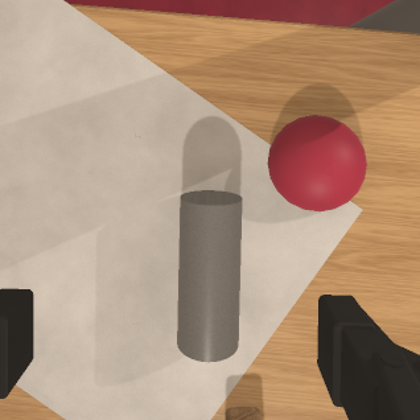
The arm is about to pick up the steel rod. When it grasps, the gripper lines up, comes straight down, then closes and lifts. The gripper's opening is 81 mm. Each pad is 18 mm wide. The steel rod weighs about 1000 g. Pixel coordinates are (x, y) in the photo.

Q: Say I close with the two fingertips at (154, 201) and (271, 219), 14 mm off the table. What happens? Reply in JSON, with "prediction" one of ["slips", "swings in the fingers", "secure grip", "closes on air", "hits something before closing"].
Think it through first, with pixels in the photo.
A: Way in: clear.
The fingers overlap it by 27 mm from their tips.
Width at the pads: 43 mm
Once gripped, the pads press on it head-on.
Weight: about 1000 g
Center of mass: (209, 269), 40 mm horizontally from the middle of where it's gripped
That's more twist than the pads can resist.
Answer: {"prediction": "swings in the fingers"}
